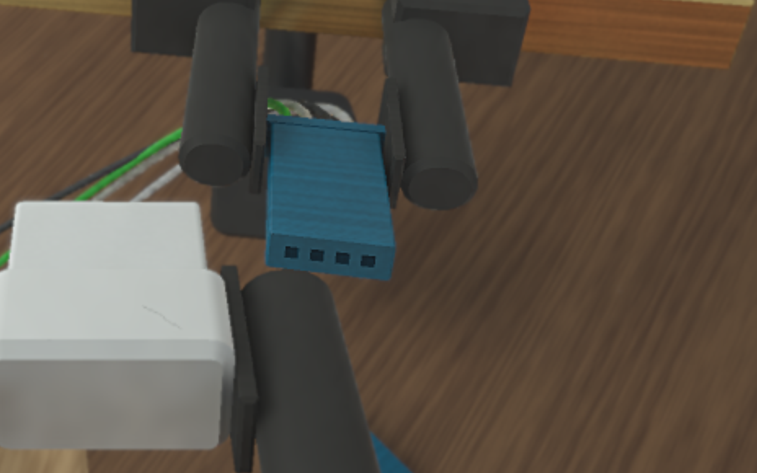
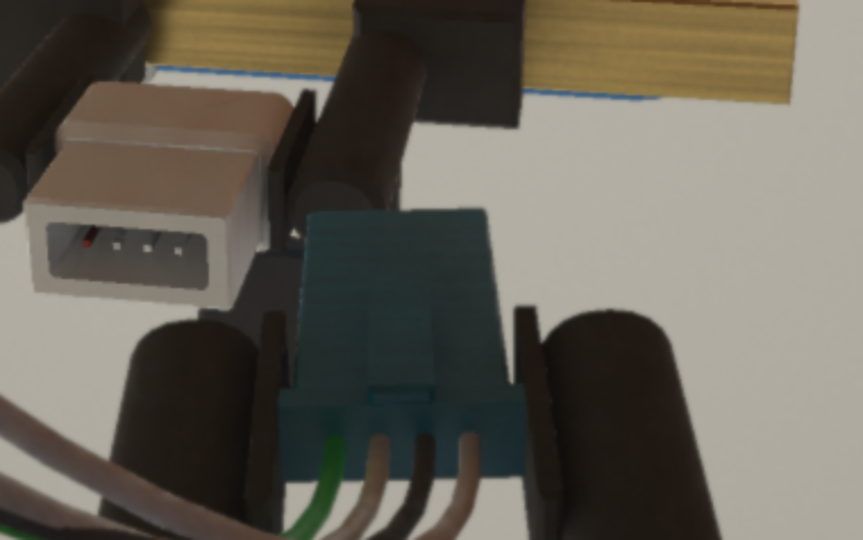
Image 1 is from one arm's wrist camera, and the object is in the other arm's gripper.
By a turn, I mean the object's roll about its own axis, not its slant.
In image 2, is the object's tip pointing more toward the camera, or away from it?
Away

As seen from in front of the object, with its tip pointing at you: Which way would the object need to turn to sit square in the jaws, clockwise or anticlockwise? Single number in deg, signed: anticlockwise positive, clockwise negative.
0

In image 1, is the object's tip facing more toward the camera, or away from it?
Toward
